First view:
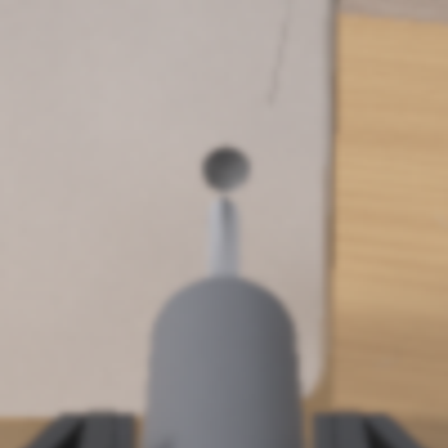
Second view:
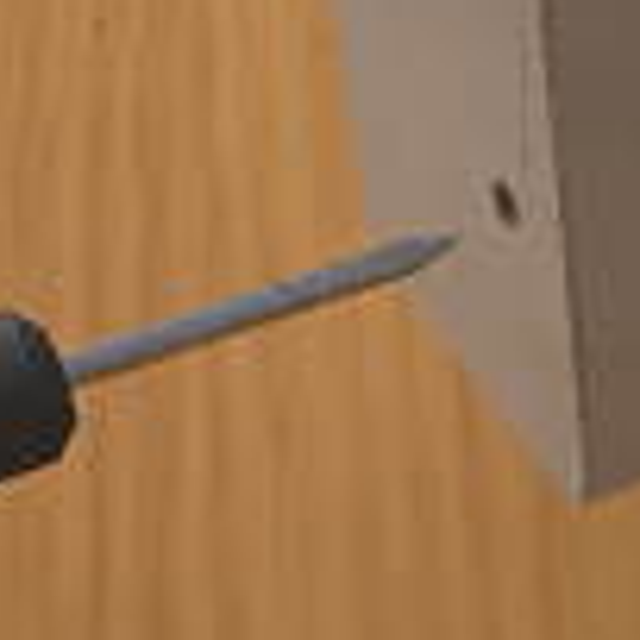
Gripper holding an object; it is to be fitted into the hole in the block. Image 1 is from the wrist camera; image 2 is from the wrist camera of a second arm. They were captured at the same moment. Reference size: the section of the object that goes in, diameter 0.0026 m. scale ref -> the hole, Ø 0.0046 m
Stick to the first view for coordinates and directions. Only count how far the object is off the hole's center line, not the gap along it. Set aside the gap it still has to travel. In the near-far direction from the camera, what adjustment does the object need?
Move it nearer the camera.
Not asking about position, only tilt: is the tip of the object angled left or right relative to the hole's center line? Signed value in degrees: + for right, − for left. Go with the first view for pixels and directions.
+2
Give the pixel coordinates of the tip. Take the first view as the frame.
(223, 197)
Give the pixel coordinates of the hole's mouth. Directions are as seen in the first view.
(226, 169)
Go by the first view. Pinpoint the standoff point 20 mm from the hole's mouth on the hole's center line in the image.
(236, 251)
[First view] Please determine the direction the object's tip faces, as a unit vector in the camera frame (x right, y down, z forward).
[0.00, -0.30, 0.96]
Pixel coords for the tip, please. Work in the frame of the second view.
(461, 238)
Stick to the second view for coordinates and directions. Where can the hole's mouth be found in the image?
(507, 209)
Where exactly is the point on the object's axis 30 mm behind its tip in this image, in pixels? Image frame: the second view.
(66, 373)
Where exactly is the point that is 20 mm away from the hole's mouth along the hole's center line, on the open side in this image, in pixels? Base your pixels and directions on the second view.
(254, 304)
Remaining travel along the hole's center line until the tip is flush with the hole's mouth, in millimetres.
3.7 mm
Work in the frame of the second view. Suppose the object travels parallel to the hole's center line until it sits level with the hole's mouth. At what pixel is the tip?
(507, 221)
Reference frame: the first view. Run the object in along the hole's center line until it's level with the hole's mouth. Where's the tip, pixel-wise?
(222, 183)
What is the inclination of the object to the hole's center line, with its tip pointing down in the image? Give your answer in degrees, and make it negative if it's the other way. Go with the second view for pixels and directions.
+2
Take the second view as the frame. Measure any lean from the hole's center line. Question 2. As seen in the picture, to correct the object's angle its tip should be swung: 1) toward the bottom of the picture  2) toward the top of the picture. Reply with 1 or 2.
2
